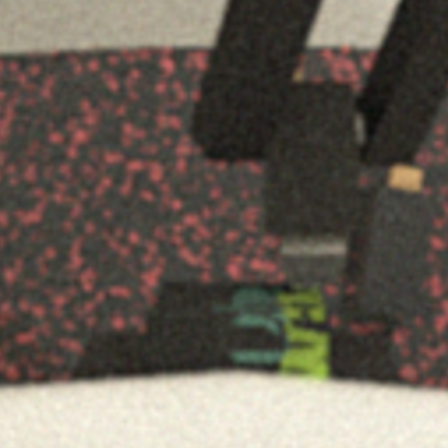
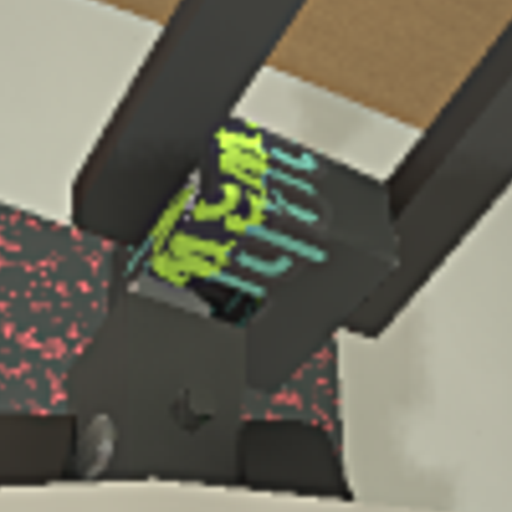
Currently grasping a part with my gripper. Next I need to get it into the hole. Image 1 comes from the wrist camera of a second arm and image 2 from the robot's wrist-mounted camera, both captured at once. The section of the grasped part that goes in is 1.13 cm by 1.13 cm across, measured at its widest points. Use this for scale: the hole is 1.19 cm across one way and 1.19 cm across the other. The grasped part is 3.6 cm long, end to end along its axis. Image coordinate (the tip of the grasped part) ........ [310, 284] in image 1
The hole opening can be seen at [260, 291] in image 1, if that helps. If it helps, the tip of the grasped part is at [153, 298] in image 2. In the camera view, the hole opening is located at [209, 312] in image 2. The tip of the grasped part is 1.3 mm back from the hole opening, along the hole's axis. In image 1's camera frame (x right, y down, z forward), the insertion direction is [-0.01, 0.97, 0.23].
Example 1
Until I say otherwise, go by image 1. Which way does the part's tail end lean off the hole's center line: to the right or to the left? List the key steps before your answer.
Tip at [310, 284]
30 mm back along its center line: [308, 117]
If it were straight, that would be at [313, 116]
The difference has a component of 5.5 px to the left
At about 5.68 px/mm, that's 5.5 / 5.68 = 1.0 mm
Its tail end leans asin(1.0 / 30) = 2° that way, so its tip points to the right
Answer: left
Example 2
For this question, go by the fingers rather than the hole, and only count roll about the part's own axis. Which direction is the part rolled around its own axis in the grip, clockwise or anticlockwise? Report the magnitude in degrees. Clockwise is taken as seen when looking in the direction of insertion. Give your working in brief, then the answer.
Across its tip, its midline runs from [289, 284] to [331, 284]
Square in the fingers, that would run from [291, 286] to [328, 283]
So it's rolled about 26° clockwise
Answer: clockwise, 26°
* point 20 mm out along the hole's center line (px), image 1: [262, 179]
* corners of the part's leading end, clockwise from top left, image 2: [140, 273], [190, 290], [165, 322], [116, 306]
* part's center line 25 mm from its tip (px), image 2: [153, 449]
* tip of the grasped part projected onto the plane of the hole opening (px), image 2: [153, 291]
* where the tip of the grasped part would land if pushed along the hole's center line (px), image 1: [310, 291]
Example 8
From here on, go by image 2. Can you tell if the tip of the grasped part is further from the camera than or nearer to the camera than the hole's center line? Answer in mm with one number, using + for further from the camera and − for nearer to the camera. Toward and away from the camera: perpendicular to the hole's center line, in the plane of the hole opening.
-4.2
